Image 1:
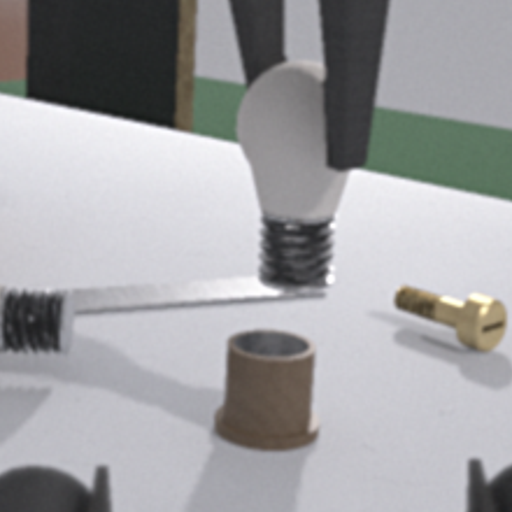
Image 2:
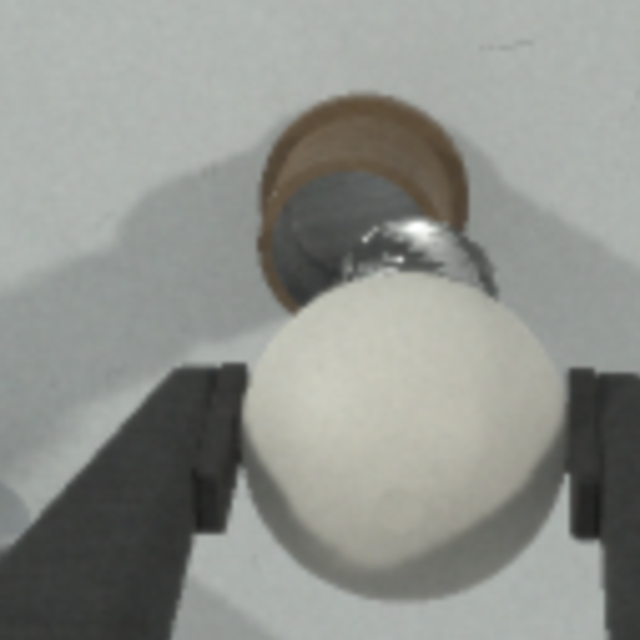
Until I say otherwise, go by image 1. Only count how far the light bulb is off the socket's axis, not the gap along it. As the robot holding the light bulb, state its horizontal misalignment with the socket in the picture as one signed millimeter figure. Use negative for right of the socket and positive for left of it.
-4 mm
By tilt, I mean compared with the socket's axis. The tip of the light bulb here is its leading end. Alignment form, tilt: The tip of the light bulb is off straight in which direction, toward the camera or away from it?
The tip is off straight by 2° away from the camera.
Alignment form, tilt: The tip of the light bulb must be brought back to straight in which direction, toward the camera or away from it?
The tip must be brought back 2° toward the camera.
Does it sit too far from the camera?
No.
